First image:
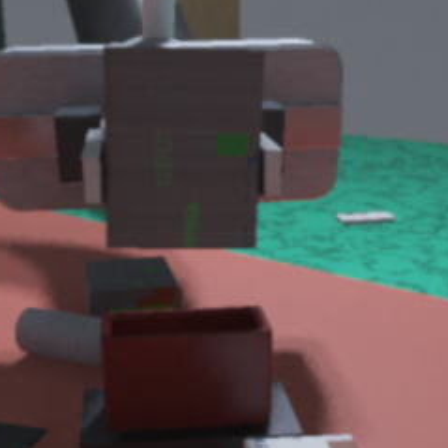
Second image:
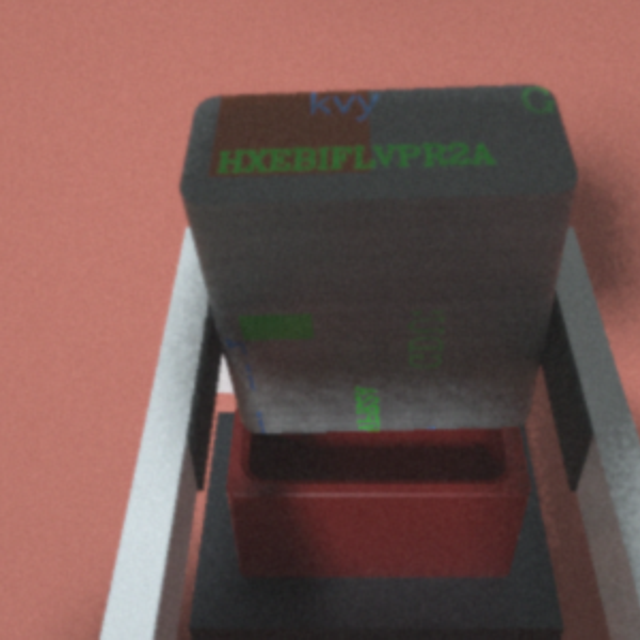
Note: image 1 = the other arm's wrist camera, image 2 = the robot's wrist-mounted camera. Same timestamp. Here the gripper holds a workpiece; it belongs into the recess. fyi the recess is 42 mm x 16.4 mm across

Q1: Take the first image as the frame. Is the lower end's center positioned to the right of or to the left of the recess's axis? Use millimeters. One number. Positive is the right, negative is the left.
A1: -0.6
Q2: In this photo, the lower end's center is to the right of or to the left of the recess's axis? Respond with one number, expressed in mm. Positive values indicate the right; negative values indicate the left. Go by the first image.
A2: -0.6
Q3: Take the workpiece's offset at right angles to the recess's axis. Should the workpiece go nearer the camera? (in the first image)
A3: Yes
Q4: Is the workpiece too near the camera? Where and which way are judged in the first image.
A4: No
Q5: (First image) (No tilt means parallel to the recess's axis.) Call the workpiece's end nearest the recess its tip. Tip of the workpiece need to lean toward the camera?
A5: No
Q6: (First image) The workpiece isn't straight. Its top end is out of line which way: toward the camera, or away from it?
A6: away
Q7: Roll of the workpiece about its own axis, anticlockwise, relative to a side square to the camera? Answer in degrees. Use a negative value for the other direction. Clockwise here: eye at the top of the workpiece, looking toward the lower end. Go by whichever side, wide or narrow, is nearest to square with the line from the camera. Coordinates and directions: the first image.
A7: 4
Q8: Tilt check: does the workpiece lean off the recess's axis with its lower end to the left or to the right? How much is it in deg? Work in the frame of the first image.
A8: Left, 2°
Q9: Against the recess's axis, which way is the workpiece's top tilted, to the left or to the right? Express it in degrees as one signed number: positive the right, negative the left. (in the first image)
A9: 2
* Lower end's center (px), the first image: (180, 244)
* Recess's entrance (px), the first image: (184, 321)
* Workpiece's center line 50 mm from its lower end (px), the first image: (183, 52)
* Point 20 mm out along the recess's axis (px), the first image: (182, 253)
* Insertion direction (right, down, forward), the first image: [0.02, 0.91, 0.41]
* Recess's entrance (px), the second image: (376, 424)
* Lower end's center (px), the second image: (382, 374)
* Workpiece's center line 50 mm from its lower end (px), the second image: (375, 144)
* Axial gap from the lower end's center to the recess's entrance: 21.4 mm
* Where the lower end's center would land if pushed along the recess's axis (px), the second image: (379, 451)
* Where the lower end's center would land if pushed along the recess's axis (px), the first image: (182, 316)
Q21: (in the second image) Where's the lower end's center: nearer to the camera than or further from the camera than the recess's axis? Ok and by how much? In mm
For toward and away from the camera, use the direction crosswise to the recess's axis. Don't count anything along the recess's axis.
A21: Nearer, 4.5 mm
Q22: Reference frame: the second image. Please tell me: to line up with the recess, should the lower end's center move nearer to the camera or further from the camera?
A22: Further
